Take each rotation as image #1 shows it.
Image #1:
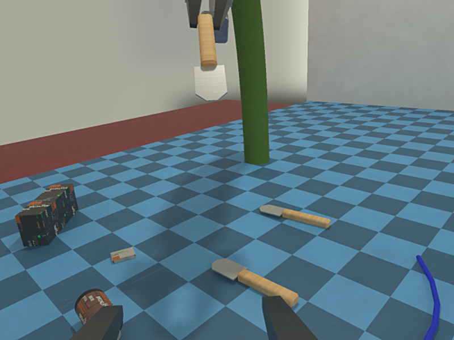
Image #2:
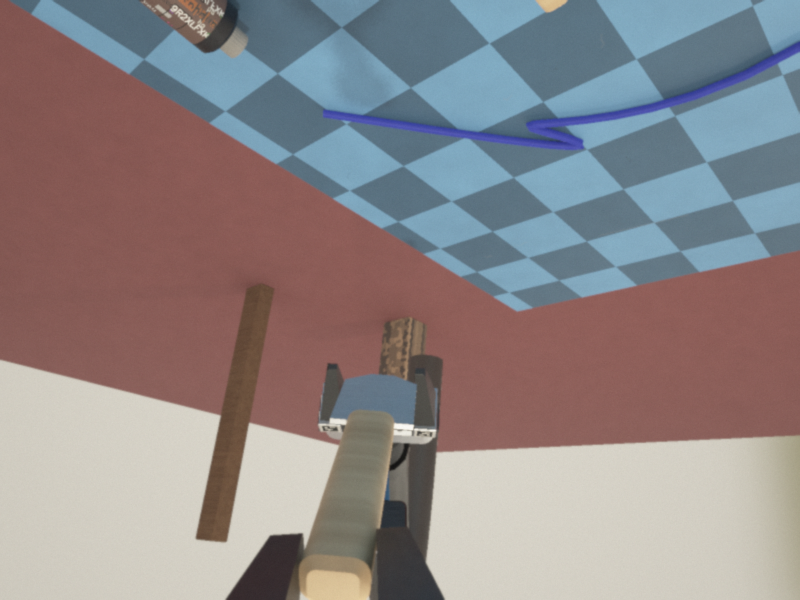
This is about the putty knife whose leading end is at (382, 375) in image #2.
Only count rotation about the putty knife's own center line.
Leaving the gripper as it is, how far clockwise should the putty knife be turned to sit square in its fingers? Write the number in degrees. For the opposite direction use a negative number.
5.0
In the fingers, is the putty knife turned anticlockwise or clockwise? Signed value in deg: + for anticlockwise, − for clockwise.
5.0
